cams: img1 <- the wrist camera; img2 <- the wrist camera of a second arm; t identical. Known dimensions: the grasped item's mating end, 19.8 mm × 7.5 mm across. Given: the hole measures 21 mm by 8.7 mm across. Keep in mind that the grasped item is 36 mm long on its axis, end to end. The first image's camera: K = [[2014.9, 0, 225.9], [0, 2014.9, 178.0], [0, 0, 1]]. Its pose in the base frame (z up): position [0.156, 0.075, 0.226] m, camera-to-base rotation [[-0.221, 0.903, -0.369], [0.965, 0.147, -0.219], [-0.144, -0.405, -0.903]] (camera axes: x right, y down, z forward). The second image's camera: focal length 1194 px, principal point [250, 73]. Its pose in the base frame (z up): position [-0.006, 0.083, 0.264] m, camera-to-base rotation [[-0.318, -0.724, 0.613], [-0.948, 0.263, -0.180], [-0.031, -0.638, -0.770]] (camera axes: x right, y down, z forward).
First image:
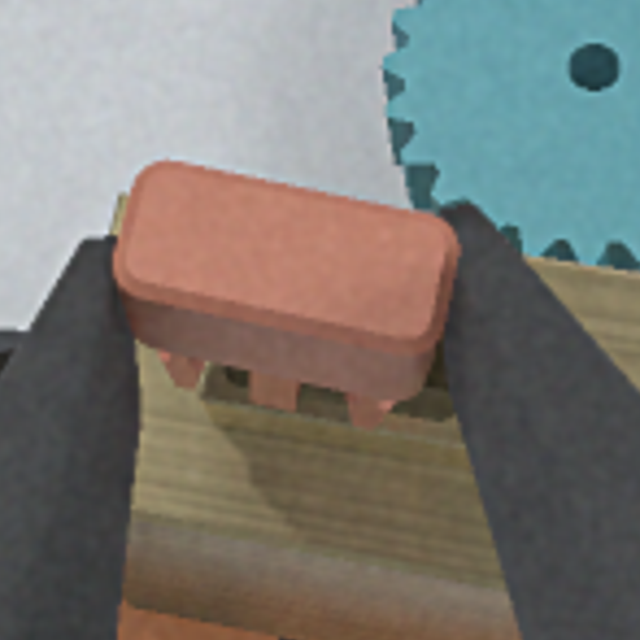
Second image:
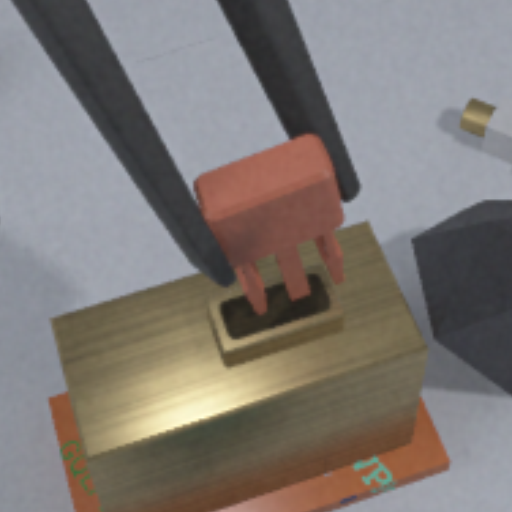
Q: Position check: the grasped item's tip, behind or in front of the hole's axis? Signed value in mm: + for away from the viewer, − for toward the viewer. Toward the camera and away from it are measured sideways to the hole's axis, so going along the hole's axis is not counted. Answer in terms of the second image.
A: 4.0

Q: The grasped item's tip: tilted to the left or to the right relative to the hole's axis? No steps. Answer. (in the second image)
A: Right

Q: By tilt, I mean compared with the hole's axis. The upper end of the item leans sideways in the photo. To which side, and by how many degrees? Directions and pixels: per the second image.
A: Left, 9°

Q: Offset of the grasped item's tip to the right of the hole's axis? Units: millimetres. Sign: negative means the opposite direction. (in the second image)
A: 4.0

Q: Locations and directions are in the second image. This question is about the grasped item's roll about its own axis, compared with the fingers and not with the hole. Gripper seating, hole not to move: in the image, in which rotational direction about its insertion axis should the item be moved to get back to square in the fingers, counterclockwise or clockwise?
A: Counterclockwise

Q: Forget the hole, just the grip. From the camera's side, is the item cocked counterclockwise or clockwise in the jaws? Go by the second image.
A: clockwise

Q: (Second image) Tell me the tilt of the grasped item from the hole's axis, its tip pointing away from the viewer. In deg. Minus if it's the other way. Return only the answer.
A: -1
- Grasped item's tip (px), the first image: [282, 367]
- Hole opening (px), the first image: [346, 357]
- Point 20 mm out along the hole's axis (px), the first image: [323, 275]
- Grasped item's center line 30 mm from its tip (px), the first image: [285, 275]
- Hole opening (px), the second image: [275, 305]
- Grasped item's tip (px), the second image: [295, 282]
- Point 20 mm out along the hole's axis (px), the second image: [273, 251]
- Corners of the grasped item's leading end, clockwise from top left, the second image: [246, 283], [331, 250], [344, 281], [258, 315]
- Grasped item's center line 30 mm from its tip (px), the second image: [267, 193]
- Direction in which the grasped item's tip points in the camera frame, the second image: [0.19, 0.64, 0.74]
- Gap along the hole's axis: 1.8 mm
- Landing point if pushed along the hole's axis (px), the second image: [295, 287]
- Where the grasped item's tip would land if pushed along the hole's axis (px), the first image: [285, 374]

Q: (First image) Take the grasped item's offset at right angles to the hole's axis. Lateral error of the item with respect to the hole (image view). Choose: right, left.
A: Left

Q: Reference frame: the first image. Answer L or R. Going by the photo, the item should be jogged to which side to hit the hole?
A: R
